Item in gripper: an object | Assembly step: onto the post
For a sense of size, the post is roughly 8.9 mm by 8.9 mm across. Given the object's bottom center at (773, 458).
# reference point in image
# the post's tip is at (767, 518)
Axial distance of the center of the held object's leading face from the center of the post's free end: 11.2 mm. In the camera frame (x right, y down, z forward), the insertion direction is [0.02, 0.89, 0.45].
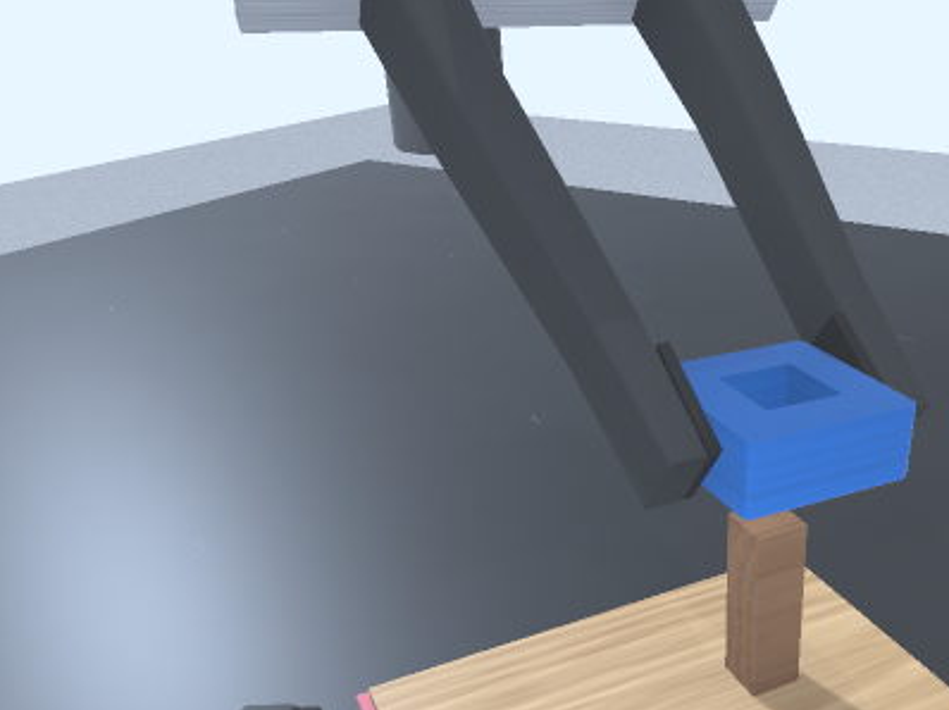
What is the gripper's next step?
It's lined up and straight, so guide it straight on.
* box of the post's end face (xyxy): [728, 499, 807, 539]
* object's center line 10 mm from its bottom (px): (778, 397)
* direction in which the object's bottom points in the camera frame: [-0.02, 0.90, 0.44]
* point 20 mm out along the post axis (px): (771, 403)
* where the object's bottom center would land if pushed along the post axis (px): (770, 521)
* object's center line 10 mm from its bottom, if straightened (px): (775, 398)
